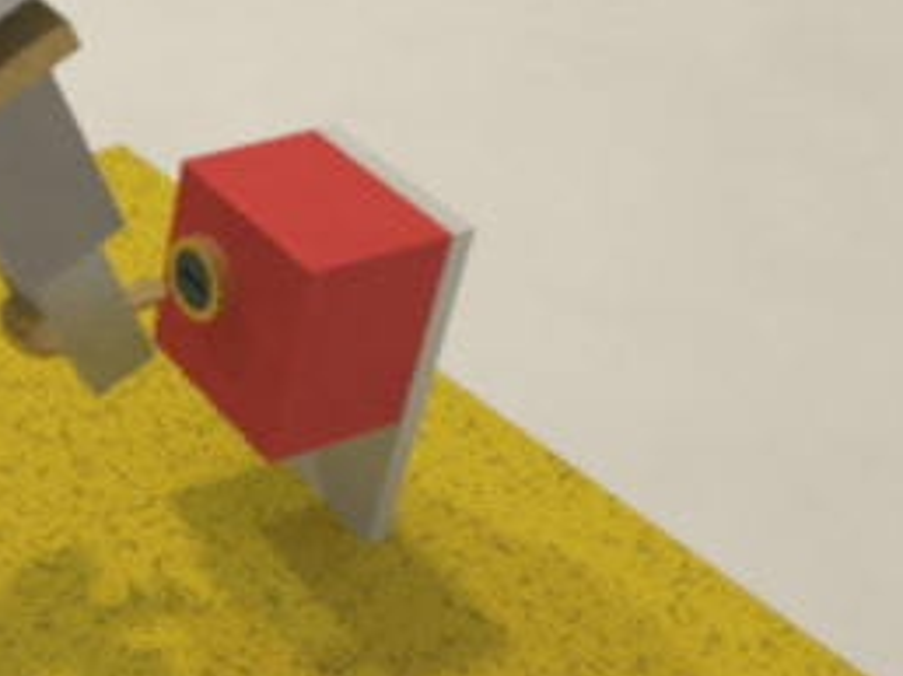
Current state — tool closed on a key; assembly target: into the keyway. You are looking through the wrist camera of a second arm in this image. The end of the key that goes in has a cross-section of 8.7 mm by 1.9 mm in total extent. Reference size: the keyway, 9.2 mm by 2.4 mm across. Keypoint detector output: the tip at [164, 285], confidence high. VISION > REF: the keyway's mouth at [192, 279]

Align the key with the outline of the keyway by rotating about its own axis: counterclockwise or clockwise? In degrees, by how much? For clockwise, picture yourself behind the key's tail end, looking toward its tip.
Unclear from this view: somewhere between 7° clockwise and 33° counterclockwise. I'd look again from closer, or from another side.

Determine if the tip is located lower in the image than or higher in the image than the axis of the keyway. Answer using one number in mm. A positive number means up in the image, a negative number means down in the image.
0.3

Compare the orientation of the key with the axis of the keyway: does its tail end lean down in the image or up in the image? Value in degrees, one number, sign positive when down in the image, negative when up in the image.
2

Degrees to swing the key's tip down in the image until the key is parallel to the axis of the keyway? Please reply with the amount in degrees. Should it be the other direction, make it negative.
2
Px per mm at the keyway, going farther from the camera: 2.4
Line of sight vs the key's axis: 61°
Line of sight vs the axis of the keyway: 58°
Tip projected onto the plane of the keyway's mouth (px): [190, 278]
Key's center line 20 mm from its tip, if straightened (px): [86, 306]
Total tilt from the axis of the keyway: 2°
